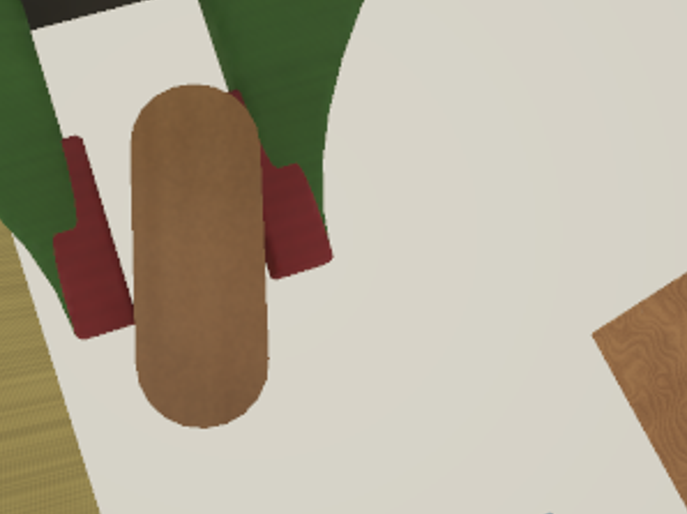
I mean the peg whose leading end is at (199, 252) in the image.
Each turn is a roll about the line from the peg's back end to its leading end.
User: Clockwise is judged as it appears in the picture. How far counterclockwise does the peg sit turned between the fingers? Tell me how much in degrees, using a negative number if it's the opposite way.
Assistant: -15
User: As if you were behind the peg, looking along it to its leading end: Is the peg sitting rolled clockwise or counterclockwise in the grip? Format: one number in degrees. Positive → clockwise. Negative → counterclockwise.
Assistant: -15
